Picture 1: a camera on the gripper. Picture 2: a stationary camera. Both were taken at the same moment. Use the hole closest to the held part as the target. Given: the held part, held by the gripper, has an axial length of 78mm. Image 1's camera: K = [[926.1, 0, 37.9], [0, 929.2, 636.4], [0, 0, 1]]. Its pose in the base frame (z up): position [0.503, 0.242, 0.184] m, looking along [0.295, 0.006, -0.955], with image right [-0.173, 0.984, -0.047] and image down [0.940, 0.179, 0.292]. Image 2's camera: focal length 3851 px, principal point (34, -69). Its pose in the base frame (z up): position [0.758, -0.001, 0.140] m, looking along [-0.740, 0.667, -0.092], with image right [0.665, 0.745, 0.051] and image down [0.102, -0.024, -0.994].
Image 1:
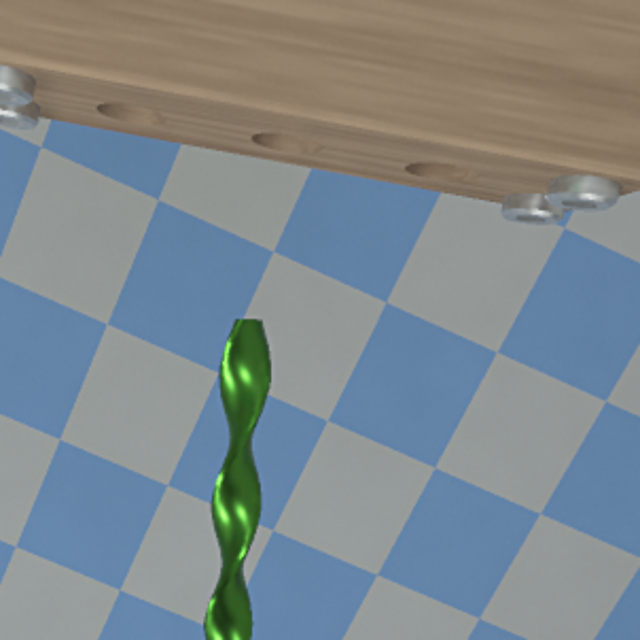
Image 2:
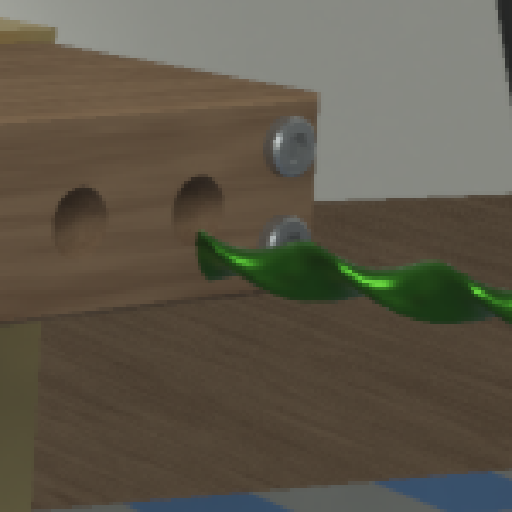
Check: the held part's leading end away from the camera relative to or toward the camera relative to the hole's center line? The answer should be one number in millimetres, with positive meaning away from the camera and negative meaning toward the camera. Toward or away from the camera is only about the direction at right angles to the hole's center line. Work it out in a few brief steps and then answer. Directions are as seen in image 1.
Image 1: leading end at (248, 320), hole at (286, 143)
Image 2: leading end at (205, 255), hole at (79, 223)
Let g be the gap along the axis, d the offset away from image 1's camera, and s the offset to the right in image 1
s ≈ 0.3 mm
In image 1 it looks 17.3 mm out along the axis: 0.98 g + 0.22 d = 17.3
In image 2 it looks 0.2 mm across the axis (down is positive): 0.92 d - 0.39 s = 0.2
Solving: g = 17.6 mm, d = 0.3 mm
So: 0.3

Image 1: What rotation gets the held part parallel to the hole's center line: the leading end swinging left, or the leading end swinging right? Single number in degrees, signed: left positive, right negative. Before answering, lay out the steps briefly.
Leading end at (248, 320)
30 mm back along its center line: (230, 585)
If it were straight, that would be at (188, 580)
The difference has a component of 42.1 px right
At about 8.45 px/mm, that's 42.1 / 8.45 = 5.0 mm
Its tail end leans asin(5.0 / 30) = 10° that way, so its leading end points left
So: -10
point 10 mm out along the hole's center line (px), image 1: (263, 245)
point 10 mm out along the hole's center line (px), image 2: (148, 239)
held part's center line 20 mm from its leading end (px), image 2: (377, 283)
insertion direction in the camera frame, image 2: [-0.67, -0.10, 0.74]
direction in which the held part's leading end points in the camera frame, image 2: [-0.78, -0.08, 0.62]
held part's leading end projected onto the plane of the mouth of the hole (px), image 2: (82, 226)
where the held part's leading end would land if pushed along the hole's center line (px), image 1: (289, 144)

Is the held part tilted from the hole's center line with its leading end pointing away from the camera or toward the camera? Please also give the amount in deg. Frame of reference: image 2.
9° toward

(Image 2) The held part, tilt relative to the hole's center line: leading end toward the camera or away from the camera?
toward
